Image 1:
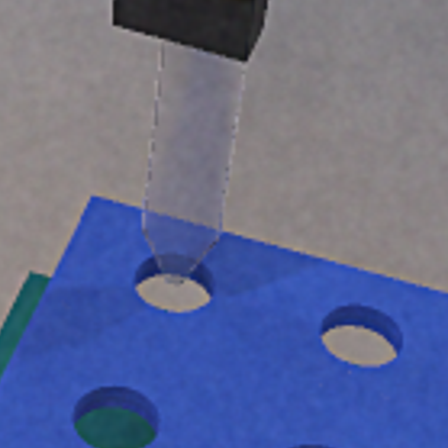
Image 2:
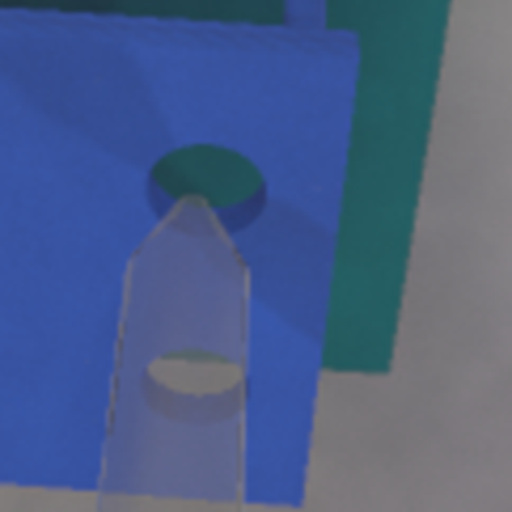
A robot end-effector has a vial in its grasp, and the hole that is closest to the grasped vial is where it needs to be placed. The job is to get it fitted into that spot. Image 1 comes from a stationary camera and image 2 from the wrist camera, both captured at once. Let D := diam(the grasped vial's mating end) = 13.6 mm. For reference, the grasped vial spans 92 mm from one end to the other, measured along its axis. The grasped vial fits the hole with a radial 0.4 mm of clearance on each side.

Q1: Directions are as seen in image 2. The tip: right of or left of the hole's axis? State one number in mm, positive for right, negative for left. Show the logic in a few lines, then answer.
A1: Tip at (192, 205), hole at (206, 191)
Gap along the axis ≈ 2.5 mm
Pushed straight in, it lands at (194, 191)
Its miss has a component of 12.0 px left
Scale that way ≈ 8.45 px/mm
Offset = 12.0 / 8.45 = 1.4 mm
Answer: -1.4
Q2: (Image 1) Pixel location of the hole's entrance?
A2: (174, 282)
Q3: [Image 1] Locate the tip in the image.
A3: (174, 277)
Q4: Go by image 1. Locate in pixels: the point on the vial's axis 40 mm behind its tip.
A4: (197, 100)
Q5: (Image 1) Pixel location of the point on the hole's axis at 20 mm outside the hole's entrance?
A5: (186, 199)
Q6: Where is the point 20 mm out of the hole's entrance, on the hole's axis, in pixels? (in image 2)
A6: (196, 312)
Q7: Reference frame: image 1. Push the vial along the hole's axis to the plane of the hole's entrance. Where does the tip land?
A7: (173, 287)
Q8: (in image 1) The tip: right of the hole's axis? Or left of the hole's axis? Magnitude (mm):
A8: left, 0.1 mm
